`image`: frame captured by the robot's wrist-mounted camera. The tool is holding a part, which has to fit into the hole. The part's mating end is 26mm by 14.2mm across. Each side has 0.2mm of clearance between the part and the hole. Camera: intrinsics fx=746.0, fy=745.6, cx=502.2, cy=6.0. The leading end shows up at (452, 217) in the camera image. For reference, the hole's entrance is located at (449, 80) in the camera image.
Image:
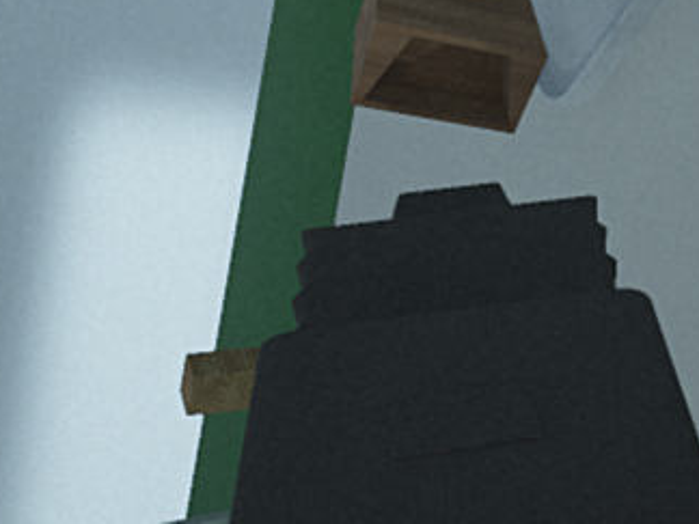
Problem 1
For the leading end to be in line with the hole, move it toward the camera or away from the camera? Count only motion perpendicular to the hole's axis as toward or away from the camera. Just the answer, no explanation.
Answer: Toward

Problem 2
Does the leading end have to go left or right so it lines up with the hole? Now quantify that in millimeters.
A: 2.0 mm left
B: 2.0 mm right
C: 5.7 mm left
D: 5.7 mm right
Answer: B

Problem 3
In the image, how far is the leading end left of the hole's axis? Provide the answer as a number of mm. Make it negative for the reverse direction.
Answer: 2.0

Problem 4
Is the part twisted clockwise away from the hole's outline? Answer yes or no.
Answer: No

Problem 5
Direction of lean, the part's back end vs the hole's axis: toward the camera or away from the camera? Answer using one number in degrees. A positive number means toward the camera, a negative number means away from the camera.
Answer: 1

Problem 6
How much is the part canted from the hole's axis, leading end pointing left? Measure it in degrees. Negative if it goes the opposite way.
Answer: 0

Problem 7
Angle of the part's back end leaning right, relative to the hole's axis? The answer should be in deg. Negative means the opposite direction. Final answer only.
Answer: 0
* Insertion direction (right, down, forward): [-0.13, -0.52, 0.84]
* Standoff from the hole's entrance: 13.2 mm
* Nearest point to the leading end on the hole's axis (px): (455, 133)
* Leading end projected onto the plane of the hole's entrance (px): (446, 161)
